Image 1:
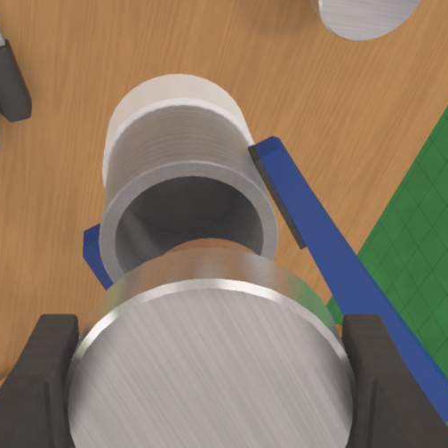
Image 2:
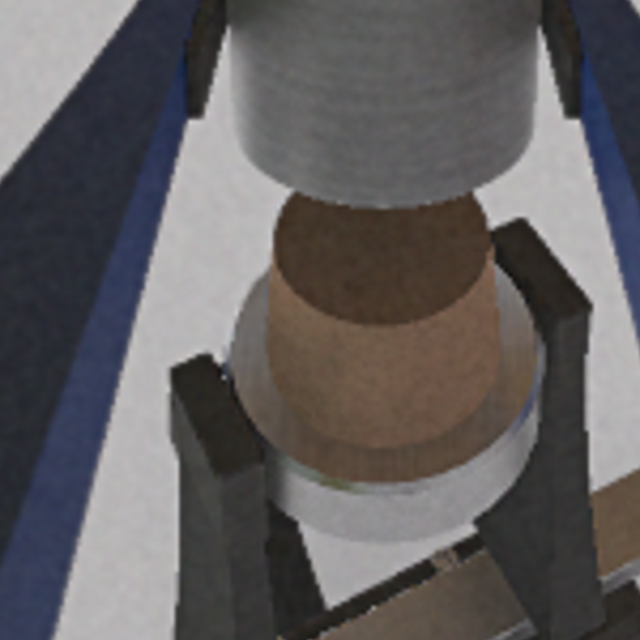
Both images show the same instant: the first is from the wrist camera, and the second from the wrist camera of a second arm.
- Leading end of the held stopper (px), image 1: (210, 303)
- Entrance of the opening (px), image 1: (190, 243)
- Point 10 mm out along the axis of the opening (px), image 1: (193, 269)
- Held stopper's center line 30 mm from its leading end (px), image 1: (210, 397)
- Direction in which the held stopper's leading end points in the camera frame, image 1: [0.00, -0.30, 0.96]
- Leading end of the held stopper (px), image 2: (381, 235)
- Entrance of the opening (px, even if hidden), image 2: (383, 114)
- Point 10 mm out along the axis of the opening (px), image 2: (383, 177)
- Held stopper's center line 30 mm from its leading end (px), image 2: (384, 378)
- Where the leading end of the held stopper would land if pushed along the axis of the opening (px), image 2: (381, 143)
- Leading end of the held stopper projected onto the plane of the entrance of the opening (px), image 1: (204, 263)
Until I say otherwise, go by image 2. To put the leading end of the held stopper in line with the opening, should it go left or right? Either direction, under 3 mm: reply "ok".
ok
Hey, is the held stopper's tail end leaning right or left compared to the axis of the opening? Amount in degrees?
Right, 1°
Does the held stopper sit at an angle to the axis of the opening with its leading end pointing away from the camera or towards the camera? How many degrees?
Towards, 10°
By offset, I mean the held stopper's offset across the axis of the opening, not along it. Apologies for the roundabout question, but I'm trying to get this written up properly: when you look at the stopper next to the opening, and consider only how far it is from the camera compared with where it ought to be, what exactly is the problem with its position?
It's too close to the camera
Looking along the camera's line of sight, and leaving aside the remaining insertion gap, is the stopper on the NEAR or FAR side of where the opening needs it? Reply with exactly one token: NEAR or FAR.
NEAR
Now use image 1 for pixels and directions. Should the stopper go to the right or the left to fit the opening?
It should go to the left.
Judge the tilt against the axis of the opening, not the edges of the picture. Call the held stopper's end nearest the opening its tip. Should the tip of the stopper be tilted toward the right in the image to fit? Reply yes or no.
no
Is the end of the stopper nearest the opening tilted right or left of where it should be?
right
